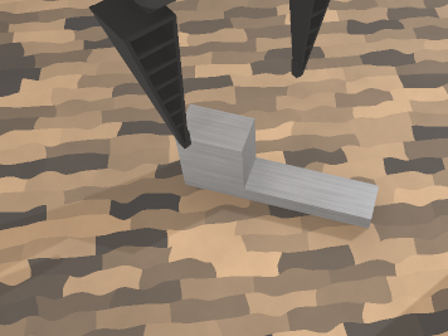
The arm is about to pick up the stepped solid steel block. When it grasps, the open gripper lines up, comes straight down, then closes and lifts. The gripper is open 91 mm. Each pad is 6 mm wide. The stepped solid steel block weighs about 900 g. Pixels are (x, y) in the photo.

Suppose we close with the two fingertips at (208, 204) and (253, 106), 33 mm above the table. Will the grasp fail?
No.
